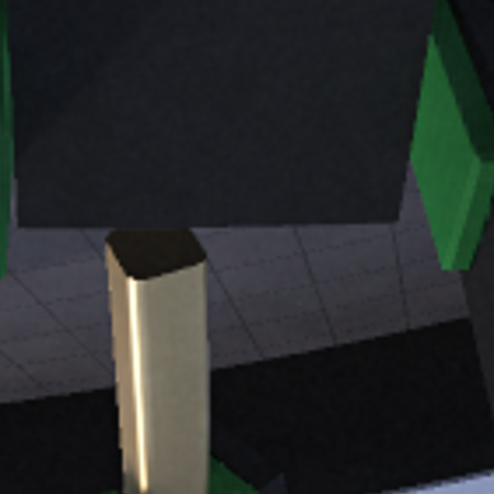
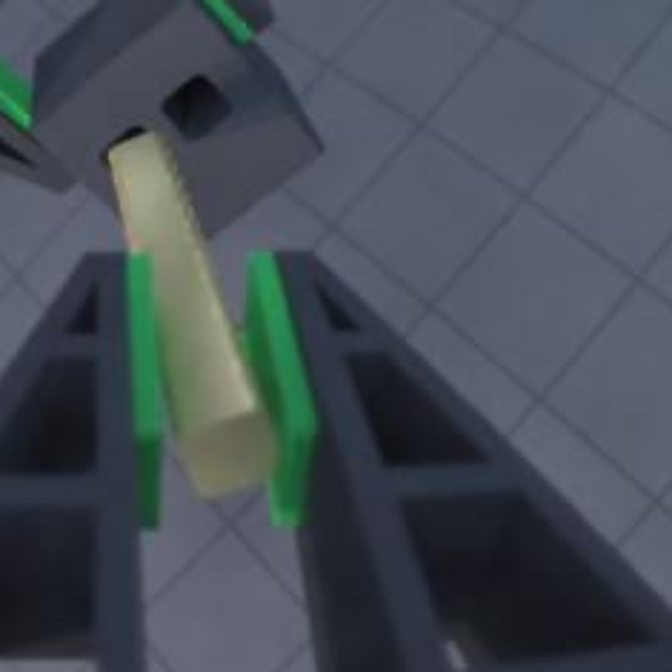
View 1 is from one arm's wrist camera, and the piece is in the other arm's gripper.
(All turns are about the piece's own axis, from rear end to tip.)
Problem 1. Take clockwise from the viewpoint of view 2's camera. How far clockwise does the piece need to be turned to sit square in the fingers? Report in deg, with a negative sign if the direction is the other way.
22
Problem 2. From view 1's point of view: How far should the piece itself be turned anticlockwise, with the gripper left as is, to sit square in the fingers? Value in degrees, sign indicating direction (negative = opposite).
22
